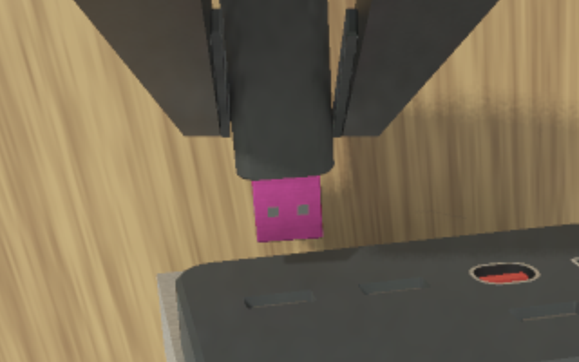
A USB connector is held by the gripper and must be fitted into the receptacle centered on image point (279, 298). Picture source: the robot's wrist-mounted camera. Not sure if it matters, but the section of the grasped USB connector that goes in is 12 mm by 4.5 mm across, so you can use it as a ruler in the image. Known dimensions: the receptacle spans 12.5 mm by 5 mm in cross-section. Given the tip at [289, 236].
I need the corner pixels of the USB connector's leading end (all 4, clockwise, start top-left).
[257, 234], [322, 229], [323, 238], [257, 243]
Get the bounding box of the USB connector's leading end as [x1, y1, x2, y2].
[257, 229, 323, 243]
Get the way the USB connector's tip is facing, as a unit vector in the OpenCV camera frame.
[0.08, 0.85, 0.51]
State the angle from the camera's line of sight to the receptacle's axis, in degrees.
66°
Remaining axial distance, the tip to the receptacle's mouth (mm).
8.3 mm
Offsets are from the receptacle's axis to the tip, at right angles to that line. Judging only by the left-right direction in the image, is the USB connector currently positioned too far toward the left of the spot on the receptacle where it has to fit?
No
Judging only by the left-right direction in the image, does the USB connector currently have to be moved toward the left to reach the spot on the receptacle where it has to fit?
Yes
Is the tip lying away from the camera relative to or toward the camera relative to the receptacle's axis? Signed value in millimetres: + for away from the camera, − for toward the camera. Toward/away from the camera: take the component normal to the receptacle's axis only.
9.3
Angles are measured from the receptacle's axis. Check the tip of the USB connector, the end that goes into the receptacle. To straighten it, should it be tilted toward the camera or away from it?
Toward the camera
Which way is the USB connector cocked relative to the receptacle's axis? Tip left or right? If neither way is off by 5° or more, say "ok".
ok
